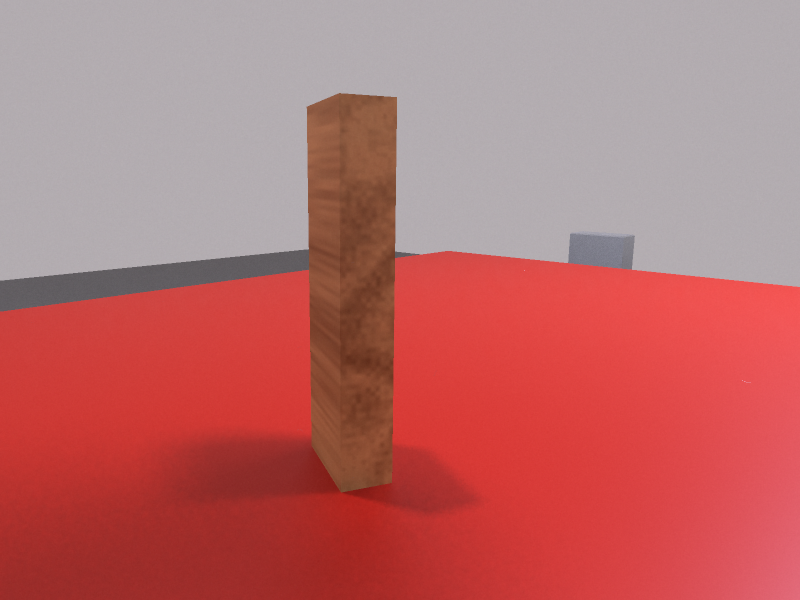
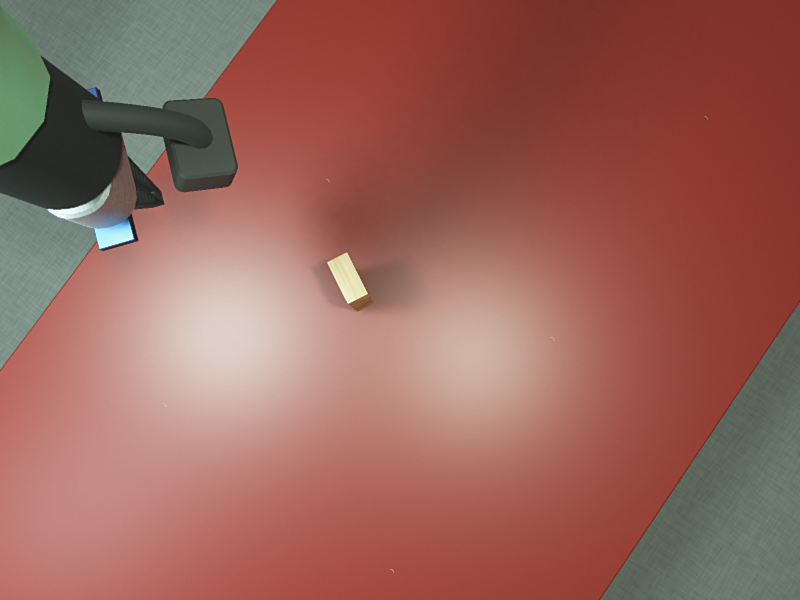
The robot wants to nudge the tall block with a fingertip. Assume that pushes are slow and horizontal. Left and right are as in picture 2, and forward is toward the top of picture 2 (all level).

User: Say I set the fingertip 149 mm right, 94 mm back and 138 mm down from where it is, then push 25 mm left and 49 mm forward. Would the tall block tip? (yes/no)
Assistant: yes
